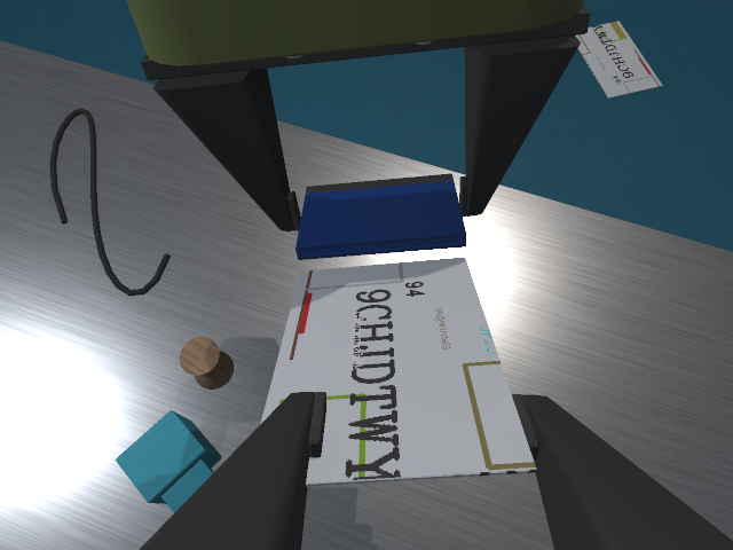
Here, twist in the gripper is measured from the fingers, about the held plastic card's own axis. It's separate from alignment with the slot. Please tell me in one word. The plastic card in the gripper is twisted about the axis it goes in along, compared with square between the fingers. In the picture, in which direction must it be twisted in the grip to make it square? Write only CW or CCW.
CW

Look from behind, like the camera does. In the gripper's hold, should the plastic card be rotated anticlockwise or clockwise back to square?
It should be rotated clockwise by 6 degrees.

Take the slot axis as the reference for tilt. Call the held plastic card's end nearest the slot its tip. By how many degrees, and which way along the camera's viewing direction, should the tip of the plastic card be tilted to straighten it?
12° toward the camera

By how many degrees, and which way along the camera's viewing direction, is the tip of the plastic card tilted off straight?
12° away from the camera
